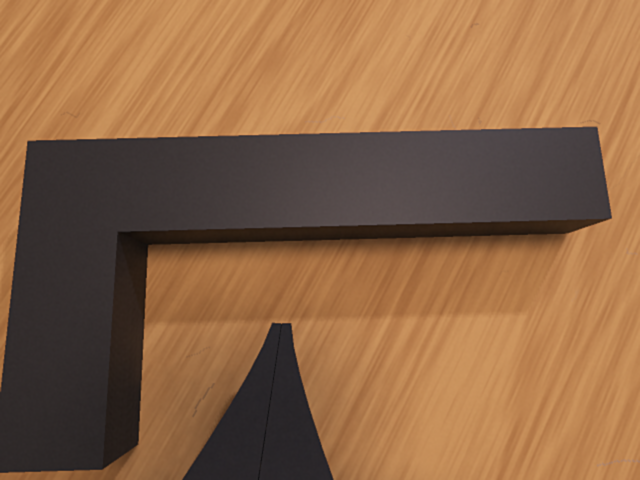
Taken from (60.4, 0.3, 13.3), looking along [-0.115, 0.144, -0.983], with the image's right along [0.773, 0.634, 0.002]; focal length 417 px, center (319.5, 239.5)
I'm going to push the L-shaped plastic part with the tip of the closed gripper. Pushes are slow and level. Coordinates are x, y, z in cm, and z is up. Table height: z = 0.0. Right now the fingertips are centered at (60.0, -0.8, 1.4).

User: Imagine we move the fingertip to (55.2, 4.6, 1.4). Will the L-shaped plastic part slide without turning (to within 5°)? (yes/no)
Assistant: no

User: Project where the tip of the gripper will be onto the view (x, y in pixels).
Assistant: (275, 99)

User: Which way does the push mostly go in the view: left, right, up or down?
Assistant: up

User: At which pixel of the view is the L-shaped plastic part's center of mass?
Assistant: (255, 229)

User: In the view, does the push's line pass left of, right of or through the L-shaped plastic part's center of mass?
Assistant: Right of it
